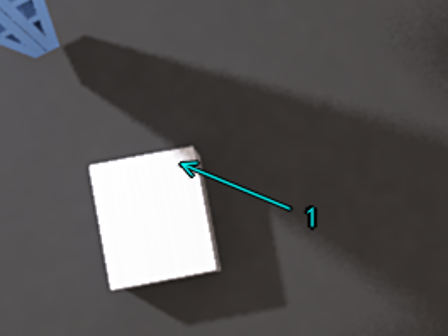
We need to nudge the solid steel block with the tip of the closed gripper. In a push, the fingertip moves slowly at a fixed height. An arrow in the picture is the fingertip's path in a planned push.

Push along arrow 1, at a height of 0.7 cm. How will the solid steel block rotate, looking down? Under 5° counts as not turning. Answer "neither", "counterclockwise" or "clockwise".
counterclockwise
